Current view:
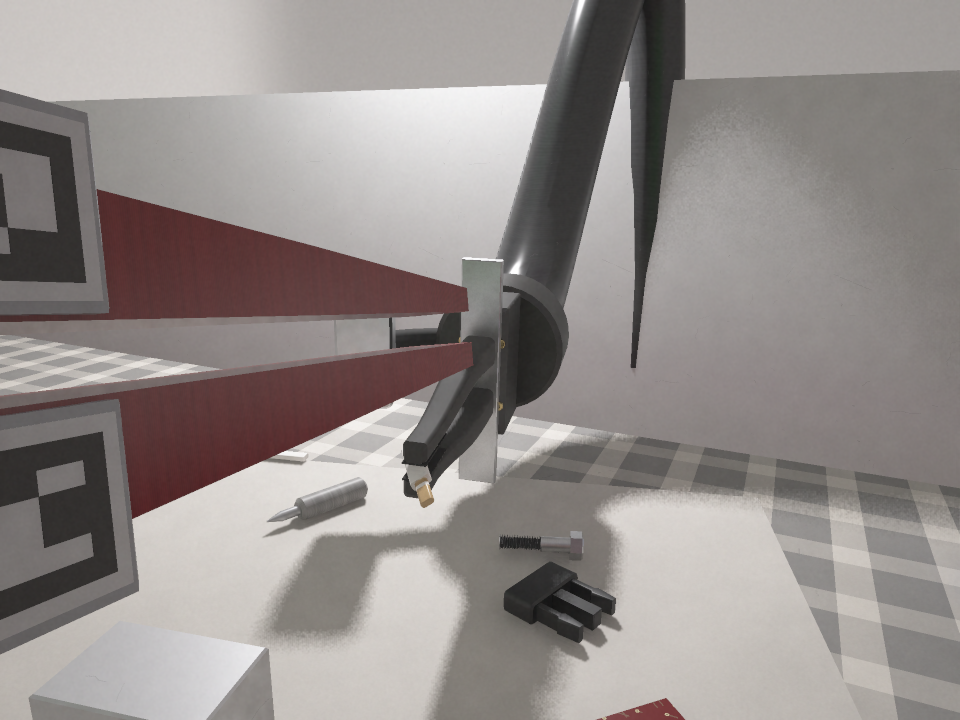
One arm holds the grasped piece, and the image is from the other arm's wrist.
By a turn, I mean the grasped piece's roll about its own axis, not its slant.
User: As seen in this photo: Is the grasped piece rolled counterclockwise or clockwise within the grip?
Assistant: counterclockwise
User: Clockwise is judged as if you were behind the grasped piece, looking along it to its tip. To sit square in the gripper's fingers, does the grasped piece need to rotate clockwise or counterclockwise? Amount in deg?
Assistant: counterclockwise, 30°
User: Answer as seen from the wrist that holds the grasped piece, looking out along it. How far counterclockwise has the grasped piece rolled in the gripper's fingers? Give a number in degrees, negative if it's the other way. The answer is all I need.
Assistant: -30
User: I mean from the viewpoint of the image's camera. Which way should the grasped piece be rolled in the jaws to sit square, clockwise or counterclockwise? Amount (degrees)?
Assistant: clockwise, 30°
